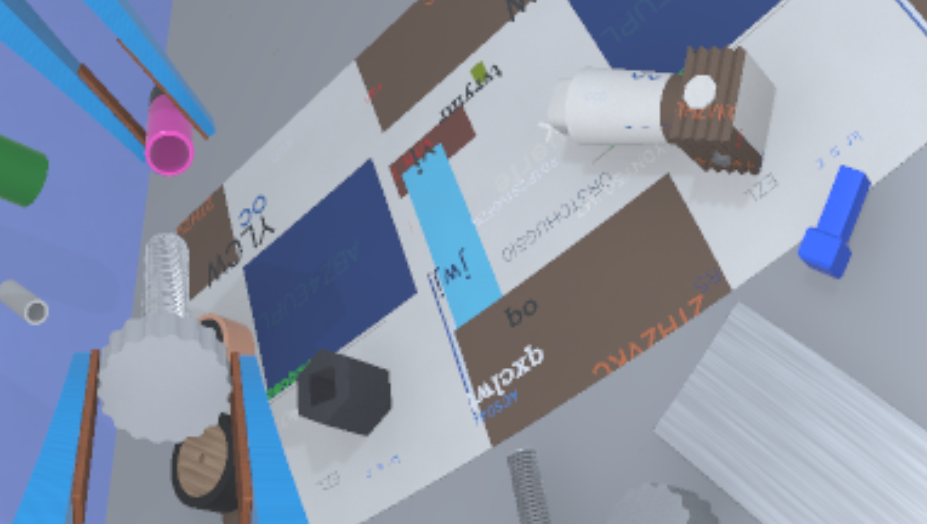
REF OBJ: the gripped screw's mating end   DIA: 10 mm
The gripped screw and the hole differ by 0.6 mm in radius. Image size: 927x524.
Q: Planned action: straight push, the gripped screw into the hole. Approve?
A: Yes. It's lined up and straight, so guide it straight in.
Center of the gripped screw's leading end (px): [166, 250]
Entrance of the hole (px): [169, 154]
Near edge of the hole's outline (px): [169, 135]
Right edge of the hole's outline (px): [189, 154]
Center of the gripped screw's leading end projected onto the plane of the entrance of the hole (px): [169, 155]
